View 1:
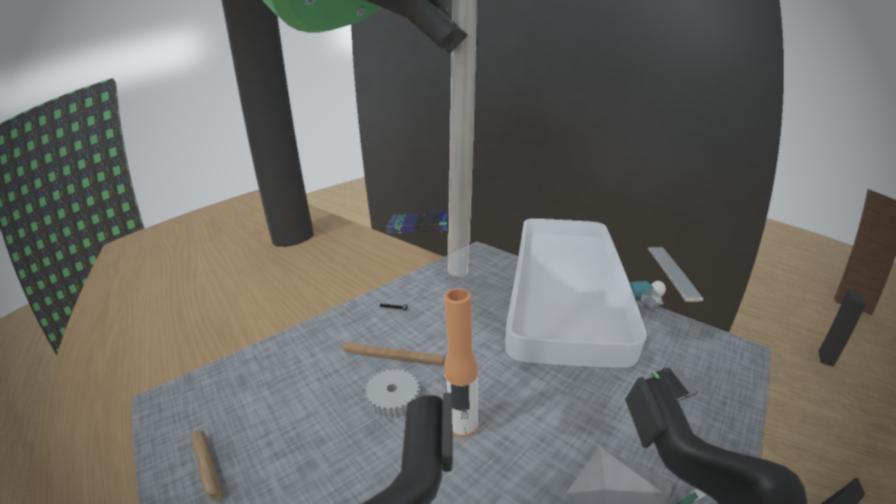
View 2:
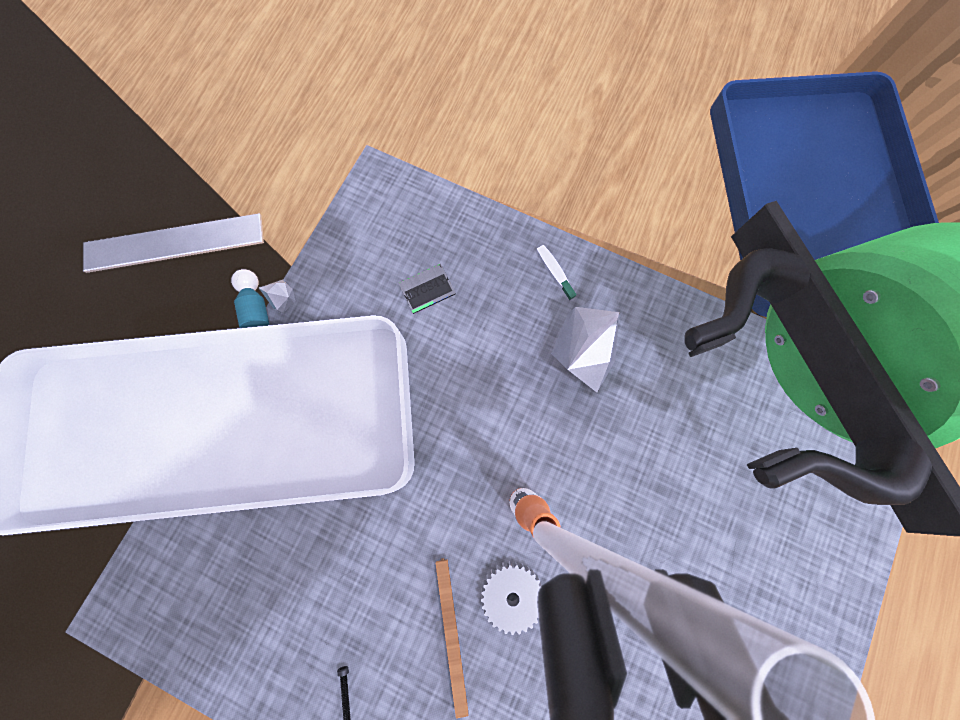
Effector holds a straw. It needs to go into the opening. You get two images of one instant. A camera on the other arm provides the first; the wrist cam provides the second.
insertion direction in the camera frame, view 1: [0.05, 0.91, 0.41]
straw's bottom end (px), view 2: (544, 533)
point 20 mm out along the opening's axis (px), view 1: (455, 254)
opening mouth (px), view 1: (457, 295)
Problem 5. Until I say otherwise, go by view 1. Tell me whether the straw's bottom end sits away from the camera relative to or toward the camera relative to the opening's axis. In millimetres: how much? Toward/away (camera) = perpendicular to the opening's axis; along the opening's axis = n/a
away, 1.8 mm
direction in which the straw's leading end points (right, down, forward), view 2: [-0.01, 0.28, 0.96]
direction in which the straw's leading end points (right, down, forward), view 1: [-0.01, 0.90, 0.44]
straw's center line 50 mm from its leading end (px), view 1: (461, 154)
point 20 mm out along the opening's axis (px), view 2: (553, 538)
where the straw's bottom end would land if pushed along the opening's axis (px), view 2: (540, 528)
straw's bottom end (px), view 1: (458, 271)
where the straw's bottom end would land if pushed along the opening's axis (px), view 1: (459, 292)
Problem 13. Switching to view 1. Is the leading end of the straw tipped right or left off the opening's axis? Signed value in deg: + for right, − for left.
-4
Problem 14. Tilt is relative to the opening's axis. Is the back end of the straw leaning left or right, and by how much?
Right, 4°
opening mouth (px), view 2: (545, 528)
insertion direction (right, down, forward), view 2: [0.00, 0.20, 0.98]
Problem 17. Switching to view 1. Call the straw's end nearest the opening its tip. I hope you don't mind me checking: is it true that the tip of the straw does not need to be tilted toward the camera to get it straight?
No
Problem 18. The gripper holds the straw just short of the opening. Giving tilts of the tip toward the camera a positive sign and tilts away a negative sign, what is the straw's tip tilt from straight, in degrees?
-2°
